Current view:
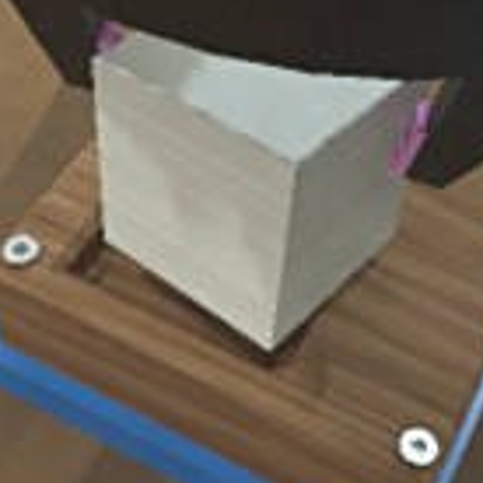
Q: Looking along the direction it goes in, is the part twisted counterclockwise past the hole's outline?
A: No.
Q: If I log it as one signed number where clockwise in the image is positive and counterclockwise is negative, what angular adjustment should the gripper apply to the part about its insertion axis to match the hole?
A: -12.8°
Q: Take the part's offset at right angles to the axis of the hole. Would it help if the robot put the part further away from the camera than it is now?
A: Yes
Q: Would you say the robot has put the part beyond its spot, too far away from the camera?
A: No
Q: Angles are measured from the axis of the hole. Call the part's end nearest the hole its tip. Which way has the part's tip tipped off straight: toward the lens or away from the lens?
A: Toward the lens, by 3.6°.
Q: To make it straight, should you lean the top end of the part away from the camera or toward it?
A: toward
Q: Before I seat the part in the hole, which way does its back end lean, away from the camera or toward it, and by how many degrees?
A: Away from the camera, by 3.6 degrees.
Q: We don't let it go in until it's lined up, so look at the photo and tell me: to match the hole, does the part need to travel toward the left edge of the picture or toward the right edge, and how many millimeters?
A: Toward the left edge, 5 mm
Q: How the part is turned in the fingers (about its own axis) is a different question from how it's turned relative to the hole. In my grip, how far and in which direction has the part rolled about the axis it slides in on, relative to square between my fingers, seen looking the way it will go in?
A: 26.6° clockwise
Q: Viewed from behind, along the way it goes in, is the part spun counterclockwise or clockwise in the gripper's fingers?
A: clockwise
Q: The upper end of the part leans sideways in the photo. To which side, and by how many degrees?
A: Left, 3.2°
